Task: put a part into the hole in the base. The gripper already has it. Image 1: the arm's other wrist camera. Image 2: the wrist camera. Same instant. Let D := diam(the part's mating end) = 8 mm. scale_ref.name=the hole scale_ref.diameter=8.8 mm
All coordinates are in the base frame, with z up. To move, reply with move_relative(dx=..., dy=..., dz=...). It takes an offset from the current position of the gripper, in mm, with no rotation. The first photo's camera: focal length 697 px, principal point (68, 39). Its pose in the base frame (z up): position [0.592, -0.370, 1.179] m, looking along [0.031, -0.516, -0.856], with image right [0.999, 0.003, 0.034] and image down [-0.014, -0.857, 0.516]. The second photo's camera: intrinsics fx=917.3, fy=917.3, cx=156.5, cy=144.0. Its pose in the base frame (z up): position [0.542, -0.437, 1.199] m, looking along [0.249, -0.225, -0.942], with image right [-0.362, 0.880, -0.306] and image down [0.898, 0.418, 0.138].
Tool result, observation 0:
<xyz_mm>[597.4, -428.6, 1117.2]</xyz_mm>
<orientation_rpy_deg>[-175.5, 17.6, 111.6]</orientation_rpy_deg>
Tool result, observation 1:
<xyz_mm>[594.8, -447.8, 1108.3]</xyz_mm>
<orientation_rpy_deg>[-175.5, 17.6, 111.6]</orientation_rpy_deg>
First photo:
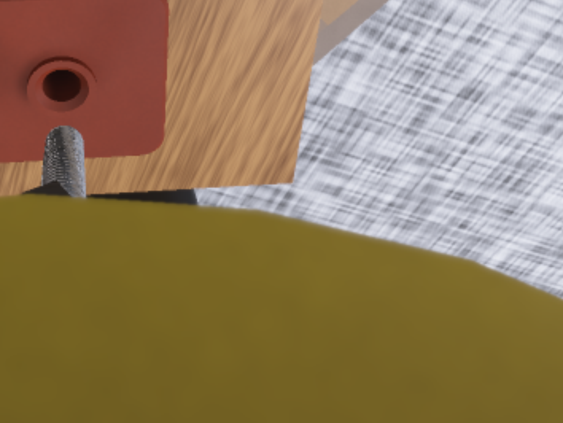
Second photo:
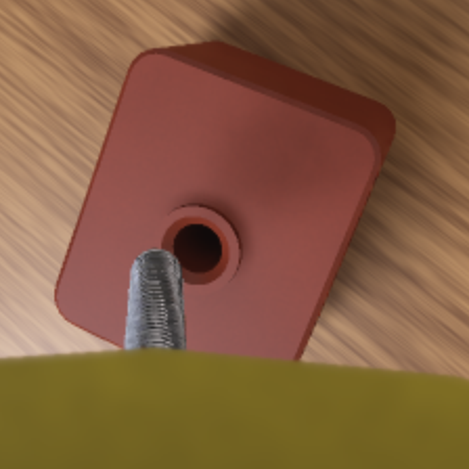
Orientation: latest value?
[-175.5, 17.6, 111.6]
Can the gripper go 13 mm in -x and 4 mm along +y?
move_relative(dx=-13.0, dy=4.0, dz=0.0)
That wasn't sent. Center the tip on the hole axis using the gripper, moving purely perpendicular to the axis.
move_relative(dx=-0.1, dy=1.8, dz=0.0)
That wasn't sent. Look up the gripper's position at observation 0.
[597.4, -428.6, 1117.2]
